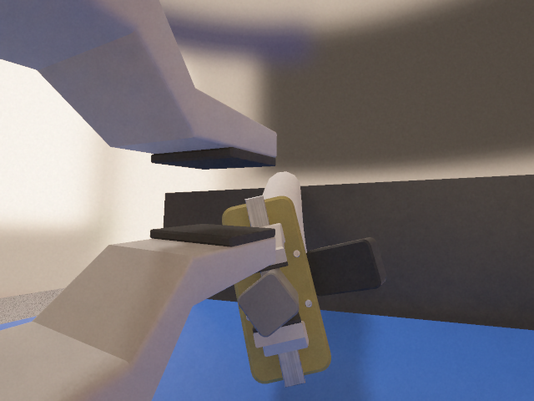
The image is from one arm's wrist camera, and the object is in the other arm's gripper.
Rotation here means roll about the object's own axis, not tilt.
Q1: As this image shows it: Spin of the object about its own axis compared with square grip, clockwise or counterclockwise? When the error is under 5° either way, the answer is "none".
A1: counterclockwise
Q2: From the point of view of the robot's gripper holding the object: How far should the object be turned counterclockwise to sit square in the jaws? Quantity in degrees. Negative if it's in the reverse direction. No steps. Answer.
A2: 25
